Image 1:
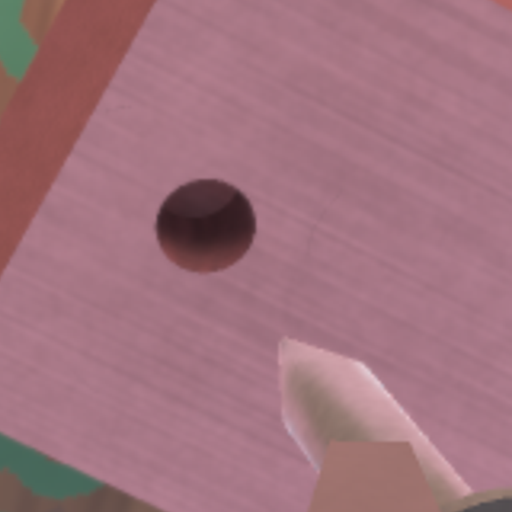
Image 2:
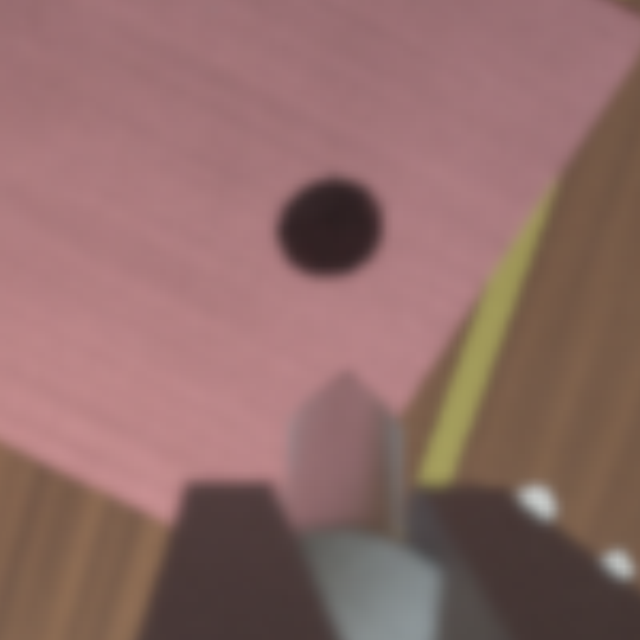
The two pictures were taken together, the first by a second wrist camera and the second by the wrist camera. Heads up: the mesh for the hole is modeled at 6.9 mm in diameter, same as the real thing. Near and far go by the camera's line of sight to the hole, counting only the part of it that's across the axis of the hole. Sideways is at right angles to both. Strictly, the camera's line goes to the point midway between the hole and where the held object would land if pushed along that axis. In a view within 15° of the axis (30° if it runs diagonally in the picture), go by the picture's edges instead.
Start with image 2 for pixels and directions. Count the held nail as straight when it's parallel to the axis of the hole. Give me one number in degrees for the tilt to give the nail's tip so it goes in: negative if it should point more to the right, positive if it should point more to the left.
+9.9°

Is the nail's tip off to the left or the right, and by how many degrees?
The right, 9.9°

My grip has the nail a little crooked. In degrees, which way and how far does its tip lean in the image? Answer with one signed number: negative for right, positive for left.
-9.9°

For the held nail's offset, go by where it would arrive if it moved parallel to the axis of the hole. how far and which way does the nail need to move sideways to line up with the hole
3.0 mm right

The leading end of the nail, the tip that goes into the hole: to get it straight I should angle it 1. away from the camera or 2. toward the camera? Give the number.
2

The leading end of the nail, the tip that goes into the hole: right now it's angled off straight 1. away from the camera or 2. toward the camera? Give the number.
1

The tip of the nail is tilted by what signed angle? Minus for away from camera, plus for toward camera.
-5.7°
